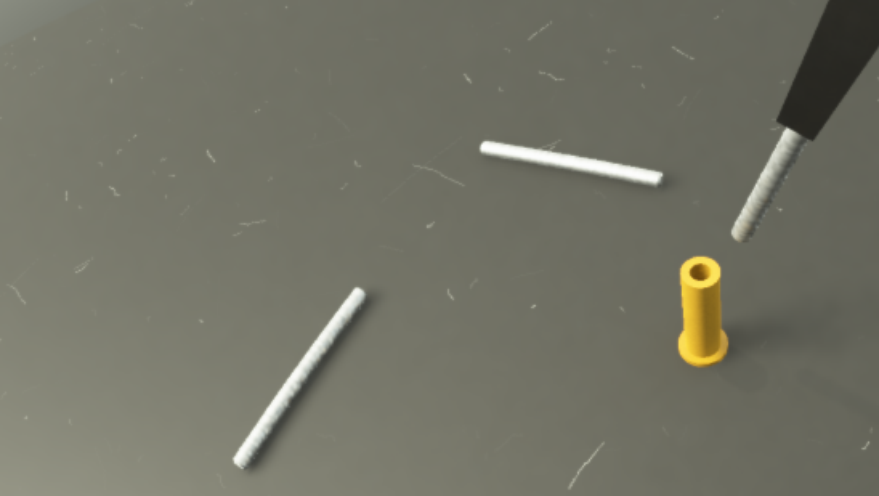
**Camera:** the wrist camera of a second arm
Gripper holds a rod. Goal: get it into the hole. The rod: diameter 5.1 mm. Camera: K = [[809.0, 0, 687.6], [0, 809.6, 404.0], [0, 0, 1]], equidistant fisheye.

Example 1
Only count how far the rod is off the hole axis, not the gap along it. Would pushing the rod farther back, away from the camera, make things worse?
Yes
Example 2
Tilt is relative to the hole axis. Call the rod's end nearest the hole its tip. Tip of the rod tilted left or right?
Left
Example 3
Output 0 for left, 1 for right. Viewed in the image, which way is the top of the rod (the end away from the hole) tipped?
1
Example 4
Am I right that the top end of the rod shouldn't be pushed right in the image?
Yes
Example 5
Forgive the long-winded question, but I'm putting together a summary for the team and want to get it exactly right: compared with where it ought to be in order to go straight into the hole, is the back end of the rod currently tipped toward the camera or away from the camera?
Toward
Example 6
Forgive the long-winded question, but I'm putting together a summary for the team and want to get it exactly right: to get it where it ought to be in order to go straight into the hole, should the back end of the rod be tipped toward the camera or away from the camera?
Away
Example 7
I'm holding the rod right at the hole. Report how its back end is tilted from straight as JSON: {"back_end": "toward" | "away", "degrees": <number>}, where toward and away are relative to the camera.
{"back_end": "toward", "degrees": 7}
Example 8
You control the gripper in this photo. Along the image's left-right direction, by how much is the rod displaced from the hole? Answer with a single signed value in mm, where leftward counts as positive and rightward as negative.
-10 mm
